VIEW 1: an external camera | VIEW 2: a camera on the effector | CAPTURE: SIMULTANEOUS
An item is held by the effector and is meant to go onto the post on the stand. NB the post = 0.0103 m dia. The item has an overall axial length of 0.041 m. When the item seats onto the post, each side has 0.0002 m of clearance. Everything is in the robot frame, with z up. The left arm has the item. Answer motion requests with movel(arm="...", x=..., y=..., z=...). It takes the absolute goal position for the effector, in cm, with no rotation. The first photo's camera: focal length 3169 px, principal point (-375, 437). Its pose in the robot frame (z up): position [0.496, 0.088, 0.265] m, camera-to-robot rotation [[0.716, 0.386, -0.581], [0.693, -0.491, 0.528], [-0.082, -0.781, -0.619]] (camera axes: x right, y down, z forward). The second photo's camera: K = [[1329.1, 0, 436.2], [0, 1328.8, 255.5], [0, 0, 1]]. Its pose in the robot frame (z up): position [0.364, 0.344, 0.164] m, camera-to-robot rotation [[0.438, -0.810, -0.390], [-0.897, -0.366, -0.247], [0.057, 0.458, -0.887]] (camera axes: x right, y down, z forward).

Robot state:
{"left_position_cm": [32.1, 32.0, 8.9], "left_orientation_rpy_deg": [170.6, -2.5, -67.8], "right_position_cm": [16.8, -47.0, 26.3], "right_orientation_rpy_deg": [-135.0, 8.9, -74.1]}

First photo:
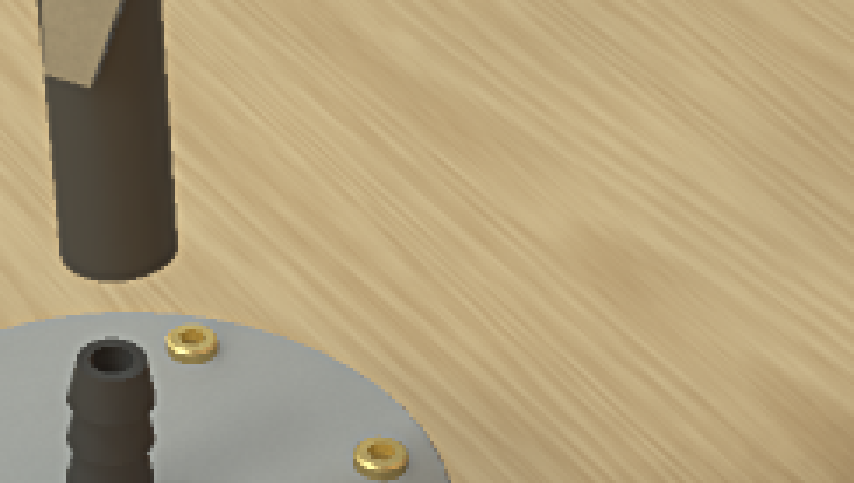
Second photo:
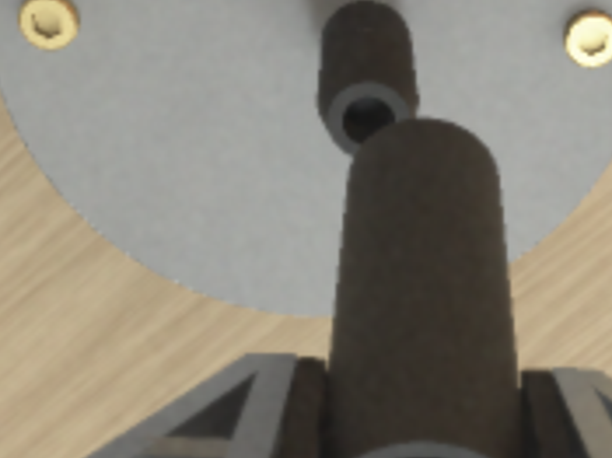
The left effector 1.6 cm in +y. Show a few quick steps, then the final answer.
Now at [32.1, 32.0, 8.9]
Move by [0.0, 1.6, 0.0]
x: 32.1 + 0.0 = 32.1
y: 32.0 + 1.6 = 33.6
z: 8.9 + 0.0 = 8.9
=> movel(arm="left", x=32.1, y=33.6, z=8.9)
